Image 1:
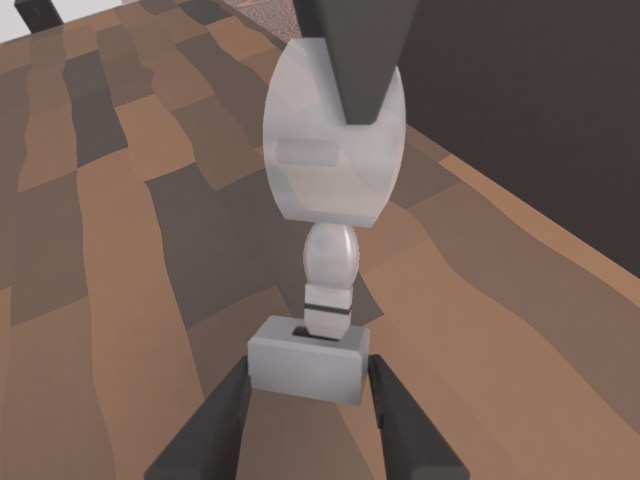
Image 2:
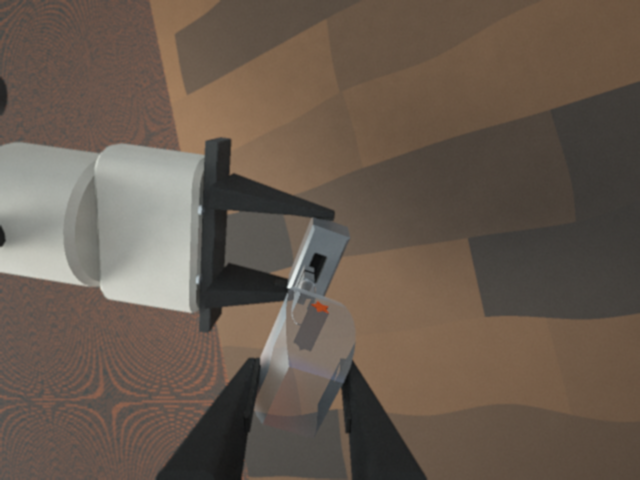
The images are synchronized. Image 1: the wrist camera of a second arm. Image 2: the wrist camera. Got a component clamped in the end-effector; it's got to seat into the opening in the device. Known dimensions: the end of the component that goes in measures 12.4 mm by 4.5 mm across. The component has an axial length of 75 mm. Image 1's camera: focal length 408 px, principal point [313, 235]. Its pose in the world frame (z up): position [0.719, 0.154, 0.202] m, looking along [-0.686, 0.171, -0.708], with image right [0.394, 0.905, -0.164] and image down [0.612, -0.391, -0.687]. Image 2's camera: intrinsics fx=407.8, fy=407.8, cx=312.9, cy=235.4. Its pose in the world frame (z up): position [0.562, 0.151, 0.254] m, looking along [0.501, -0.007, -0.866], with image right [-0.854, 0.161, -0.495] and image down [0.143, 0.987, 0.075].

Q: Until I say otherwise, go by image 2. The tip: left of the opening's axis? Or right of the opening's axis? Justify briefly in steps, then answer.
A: Tip at [304, 274], opening at [315, 268]
Gap along the axis ≈ 2.3 mm
Pushed straight in, it lands at [304, 272]
Its miss has a component of 11.2 px left
Scale that way ≈ 2.23 px/mm
Offset = 11.2 / 2.23 = 5.0 mm
So: left
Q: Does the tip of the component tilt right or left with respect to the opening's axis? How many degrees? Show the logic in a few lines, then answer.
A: Tip at [304, 274]
50 mm back along its center line: [302, 345]
If it were straight, that would be at [301, 340]
The difference has a component of 1.8 px right
At about 3.04 px/mm, that's 1.8 / 3.04 = 0.6 mm
Its tail end leans asin(0.6 / 50) = 1° that way, so its tip points left
So: left, 1 deg
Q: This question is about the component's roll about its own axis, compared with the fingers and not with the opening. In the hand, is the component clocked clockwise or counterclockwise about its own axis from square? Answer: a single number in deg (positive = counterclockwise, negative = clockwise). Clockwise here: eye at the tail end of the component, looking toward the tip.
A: -21
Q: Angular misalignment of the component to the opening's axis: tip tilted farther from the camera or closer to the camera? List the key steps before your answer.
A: Tip at [304, 274]
50 mm back along its center line: [302, 345]
If it were straight, that would be at [301, 340]
The difference has a component of 5.0 px farther from the camera
At about 2.58 px/mm, that's 5.0 / 2.58 = 1.9 mm
Its tail end leans asin(1.9 / 50) = 2° that way, so its tip points closer to the camera
So: closer
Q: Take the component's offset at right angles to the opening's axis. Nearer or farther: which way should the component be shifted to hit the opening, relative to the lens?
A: Nearer
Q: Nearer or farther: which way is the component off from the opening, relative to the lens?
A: Farther
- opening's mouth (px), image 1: [317, 333]
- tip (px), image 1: [326, 334]
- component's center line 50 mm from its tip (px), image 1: [337, 153]
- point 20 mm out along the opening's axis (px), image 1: [318, 268]
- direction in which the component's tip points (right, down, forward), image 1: [-0.05, 0.97, 0.23]
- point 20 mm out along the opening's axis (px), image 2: [315, 289]
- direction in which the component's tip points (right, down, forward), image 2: [-0.01, -0.38, 0.92]
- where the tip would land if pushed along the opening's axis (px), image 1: [326, 341]
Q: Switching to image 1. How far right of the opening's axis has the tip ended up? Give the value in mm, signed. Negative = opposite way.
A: 2.7
